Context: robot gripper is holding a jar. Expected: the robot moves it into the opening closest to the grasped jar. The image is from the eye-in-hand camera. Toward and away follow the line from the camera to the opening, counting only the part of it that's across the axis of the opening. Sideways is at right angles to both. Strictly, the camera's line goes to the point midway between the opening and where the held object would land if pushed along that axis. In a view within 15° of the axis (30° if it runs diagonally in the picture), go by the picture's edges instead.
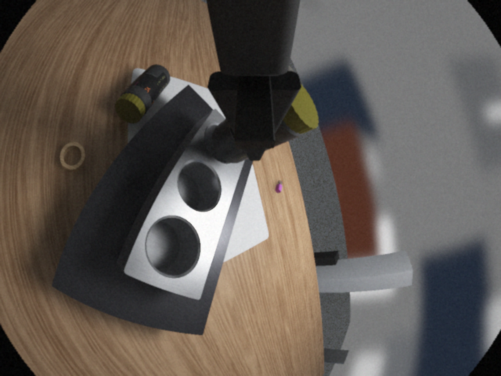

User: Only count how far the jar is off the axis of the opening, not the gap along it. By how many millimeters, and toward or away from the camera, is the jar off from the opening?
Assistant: 6.8 mm toward the camera.
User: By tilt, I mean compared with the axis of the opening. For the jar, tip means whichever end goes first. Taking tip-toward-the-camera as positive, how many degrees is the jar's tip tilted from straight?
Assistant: -9.3 degrees
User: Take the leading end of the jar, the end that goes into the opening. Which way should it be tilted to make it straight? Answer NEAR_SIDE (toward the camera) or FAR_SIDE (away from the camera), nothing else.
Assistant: NEAR_SIDE
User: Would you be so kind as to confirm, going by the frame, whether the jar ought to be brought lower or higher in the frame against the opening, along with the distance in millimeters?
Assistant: Higher, 4.8 mm
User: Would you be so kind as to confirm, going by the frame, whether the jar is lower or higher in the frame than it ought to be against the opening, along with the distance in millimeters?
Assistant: Lower, 4.8 mm
